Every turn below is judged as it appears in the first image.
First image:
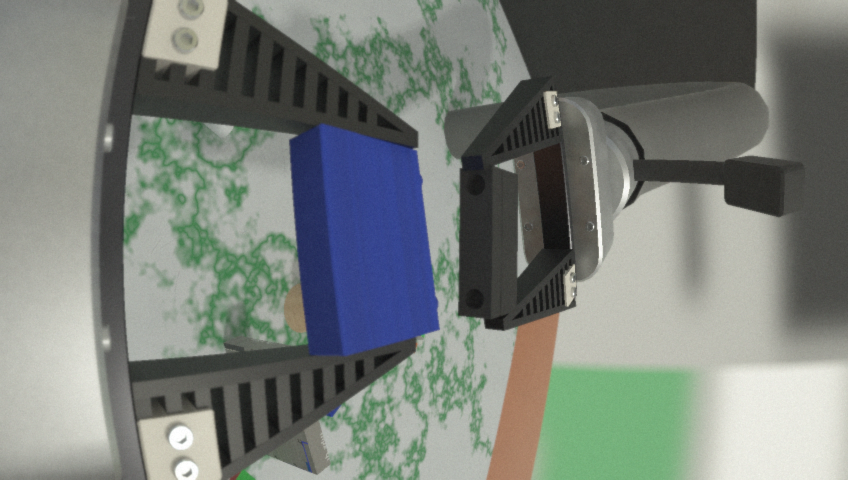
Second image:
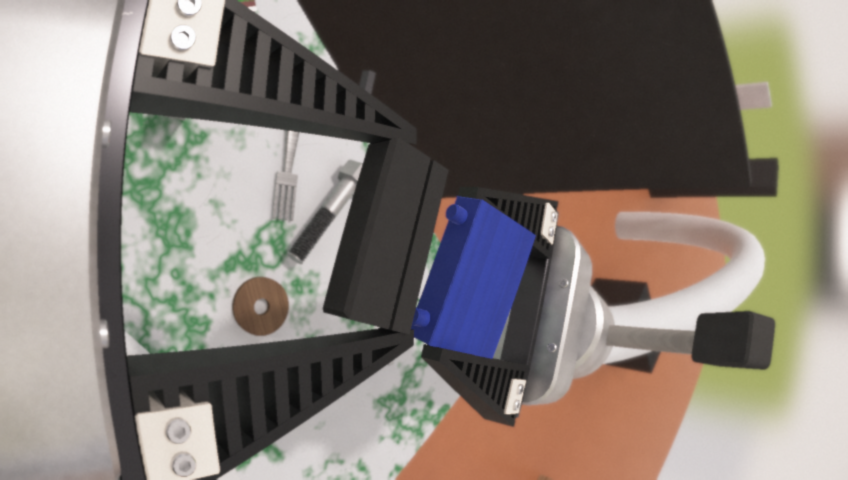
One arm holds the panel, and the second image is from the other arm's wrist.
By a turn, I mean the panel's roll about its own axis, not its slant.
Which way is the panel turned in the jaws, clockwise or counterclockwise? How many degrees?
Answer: Counterclockwise, 9°

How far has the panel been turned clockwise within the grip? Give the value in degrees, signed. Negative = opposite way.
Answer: -9
